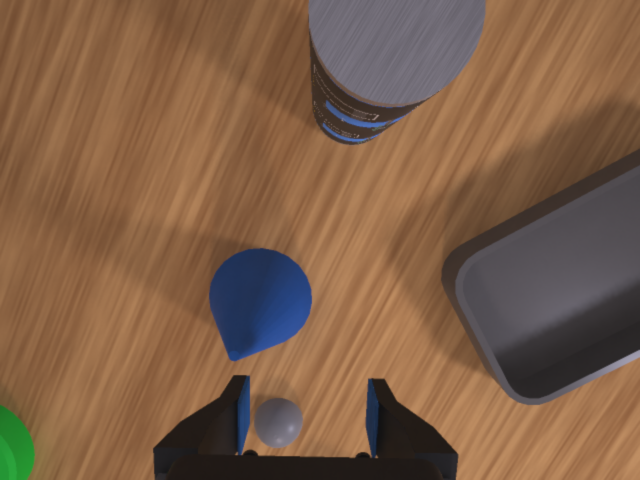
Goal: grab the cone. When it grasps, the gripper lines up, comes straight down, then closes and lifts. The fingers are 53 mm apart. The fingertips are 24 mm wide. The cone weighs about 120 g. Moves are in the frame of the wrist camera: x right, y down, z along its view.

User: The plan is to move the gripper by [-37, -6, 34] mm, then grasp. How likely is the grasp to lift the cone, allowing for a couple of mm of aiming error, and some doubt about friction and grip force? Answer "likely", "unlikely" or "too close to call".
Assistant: too close to call

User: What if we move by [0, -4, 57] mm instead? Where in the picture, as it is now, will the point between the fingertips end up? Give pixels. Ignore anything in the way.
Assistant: [311, 352]

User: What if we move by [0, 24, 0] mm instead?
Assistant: [308, 454]

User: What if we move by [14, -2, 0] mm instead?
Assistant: [339, 396]

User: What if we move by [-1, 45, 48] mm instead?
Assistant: [309, 440]

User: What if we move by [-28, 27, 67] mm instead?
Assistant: [268, 396]

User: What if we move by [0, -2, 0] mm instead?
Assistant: [308, 395]

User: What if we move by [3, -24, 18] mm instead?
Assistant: [316, 336]
